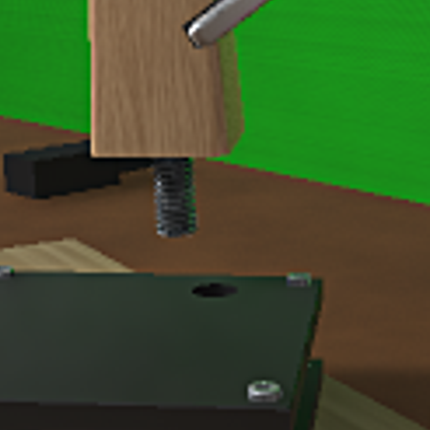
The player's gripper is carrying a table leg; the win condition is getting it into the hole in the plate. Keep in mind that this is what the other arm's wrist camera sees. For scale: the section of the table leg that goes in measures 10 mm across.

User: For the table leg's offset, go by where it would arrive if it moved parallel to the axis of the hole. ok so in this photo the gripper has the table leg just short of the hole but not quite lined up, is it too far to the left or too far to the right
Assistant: too far to the left

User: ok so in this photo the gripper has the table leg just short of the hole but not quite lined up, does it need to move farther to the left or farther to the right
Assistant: farther to the right

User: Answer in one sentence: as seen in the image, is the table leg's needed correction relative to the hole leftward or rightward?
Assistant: Its needed correction is rightward.
